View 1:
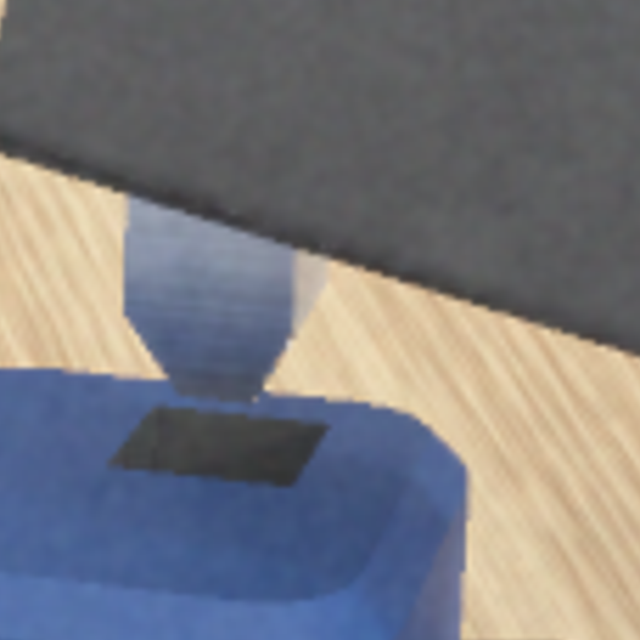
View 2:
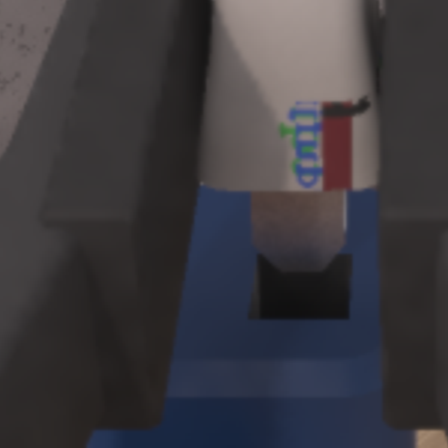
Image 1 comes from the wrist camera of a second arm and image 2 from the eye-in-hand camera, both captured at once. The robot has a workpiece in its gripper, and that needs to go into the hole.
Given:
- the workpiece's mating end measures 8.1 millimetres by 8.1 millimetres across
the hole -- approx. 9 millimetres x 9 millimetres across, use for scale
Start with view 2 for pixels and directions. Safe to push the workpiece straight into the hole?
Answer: Yes. It's lined up and straight, so guide it straight in.
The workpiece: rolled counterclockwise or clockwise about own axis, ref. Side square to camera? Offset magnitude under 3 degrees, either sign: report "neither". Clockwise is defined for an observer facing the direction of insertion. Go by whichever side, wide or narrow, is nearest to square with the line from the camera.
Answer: Clockwise
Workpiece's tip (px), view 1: (224, 388)
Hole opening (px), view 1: (220, 444)
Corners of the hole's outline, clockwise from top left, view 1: (154, 404), (331, 424), (292, 487), (104, 466)
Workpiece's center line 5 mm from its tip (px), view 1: (228, 287)
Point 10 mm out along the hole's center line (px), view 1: (228, 242)
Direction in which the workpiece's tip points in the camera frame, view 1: [-0.04, 0.97, 0.22]
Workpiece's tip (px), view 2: (303, 259)
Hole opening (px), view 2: (301, 285)
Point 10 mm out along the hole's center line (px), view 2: (299, 188)
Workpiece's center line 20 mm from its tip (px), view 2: (297, 60)
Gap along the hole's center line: 2.8 mm
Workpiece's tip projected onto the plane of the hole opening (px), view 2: (303, 286)
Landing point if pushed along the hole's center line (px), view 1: (222, 443)
